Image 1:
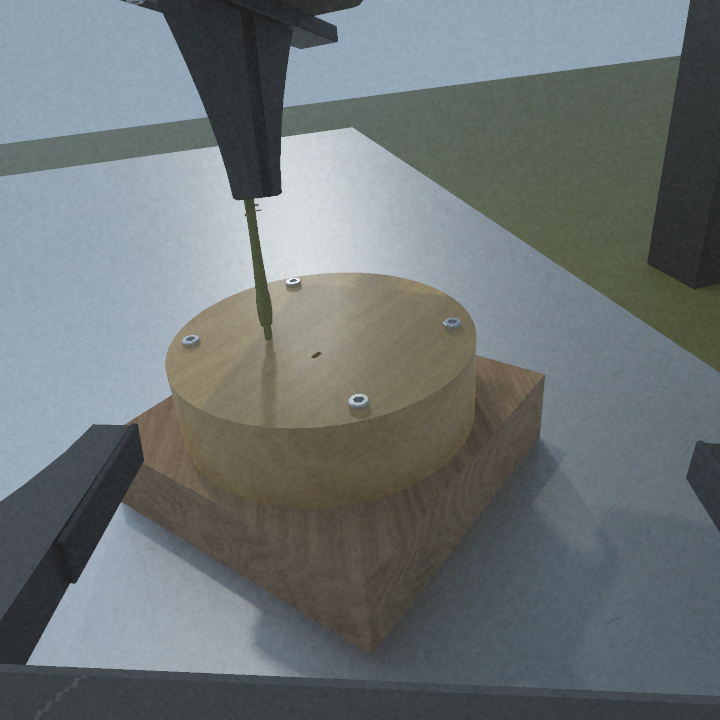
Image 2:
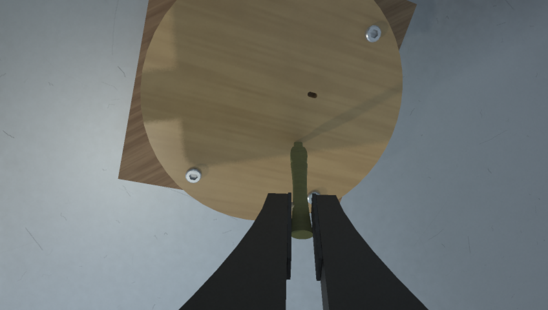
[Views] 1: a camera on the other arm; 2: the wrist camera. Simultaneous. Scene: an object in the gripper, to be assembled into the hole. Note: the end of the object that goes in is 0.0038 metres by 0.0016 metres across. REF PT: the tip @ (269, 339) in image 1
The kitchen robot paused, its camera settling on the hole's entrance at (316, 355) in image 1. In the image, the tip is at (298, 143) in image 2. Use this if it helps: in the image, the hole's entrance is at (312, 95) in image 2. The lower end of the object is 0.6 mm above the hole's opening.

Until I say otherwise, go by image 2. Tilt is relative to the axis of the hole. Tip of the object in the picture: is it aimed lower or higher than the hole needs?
higher
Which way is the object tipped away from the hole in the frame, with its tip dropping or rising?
rising
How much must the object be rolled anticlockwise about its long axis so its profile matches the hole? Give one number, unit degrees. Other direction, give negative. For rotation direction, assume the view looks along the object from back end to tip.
-17
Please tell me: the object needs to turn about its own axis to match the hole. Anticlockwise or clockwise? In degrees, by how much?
Clockwise, 17°
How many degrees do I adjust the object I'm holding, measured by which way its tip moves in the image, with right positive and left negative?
-14°
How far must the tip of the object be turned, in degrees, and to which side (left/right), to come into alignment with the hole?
14 degrees, left
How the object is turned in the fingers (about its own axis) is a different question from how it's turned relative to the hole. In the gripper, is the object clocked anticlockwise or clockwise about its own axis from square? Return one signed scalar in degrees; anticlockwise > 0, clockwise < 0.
0
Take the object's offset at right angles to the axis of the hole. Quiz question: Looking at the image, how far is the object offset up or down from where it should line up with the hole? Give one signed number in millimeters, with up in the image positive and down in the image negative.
-20.0 mm
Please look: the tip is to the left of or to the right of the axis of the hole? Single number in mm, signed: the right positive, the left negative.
-5.5
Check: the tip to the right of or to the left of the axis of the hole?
Left
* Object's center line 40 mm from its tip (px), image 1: (251, 220)
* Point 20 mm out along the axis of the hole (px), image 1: (309, 300)
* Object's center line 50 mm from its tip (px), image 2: (301, 219)
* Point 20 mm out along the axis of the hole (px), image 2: (329, 106)
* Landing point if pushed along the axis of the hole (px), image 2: (297, 143)
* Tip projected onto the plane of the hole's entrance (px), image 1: (269, 340)
